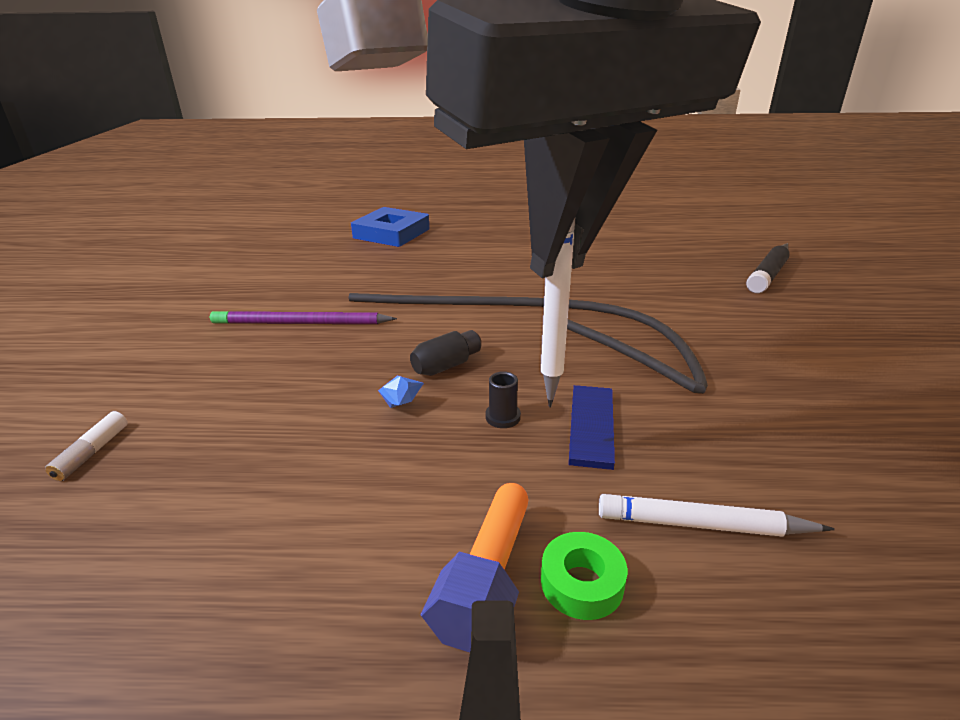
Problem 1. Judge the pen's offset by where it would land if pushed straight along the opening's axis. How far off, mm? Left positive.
-24.0 mm
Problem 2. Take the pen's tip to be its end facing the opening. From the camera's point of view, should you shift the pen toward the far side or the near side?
The far side
